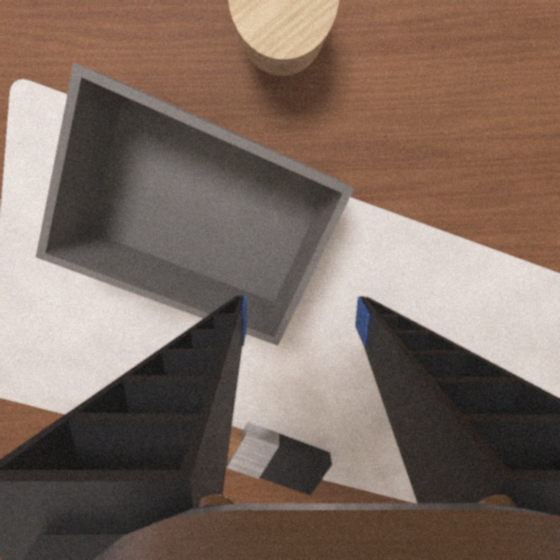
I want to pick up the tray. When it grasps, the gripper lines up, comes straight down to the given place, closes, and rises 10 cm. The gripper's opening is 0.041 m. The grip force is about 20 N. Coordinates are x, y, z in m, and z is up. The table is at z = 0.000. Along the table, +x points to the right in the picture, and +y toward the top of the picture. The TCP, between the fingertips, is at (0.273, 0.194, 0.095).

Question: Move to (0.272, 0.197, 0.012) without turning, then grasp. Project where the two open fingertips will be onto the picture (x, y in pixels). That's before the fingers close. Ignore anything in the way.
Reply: (255, 246) and (325, 246)

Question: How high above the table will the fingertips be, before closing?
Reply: 0.012 m

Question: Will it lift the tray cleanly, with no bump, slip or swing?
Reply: Yes

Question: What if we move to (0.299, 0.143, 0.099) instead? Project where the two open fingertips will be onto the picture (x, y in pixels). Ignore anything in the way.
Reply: (312, 428) and (411, 429)

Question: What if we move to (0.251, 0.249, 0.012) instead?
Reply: (214, 150) and (290, 151)
